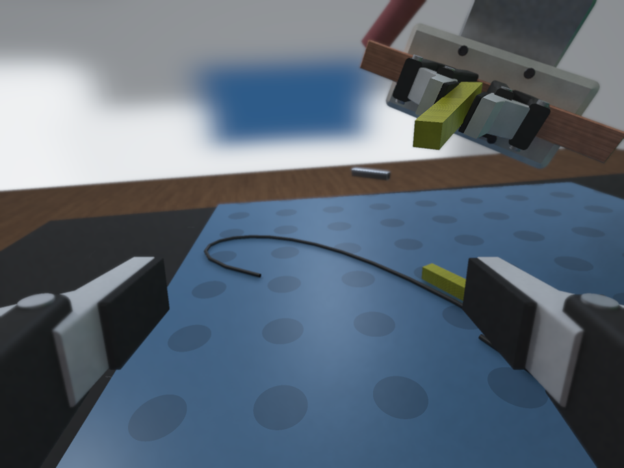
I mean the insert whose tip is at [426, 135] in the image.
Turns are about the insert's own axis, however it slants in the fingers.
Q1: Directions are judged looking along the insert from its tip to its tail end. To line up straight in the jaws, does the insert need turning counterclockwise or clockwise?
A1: Clockwise
